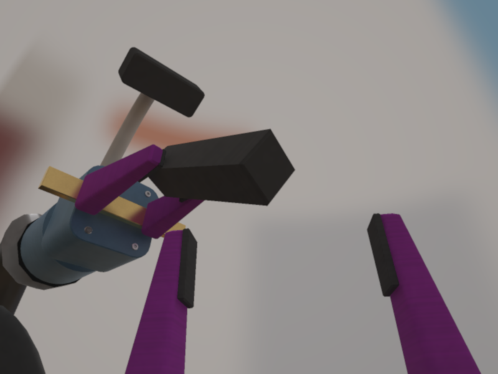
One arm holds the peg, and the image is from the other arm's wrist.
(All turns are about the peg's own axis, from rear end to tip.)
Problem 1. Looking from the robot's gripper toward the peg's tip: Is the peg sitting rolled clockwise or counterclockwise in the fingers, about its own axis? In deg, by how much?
22° counterclockwise
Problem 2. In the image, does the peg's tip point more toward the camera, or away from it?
Toward
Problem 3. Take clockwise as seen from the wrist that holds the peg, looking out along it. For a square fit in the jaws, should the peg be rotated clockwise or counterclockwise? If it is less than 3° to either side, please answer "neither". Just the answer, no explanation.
Clockwise
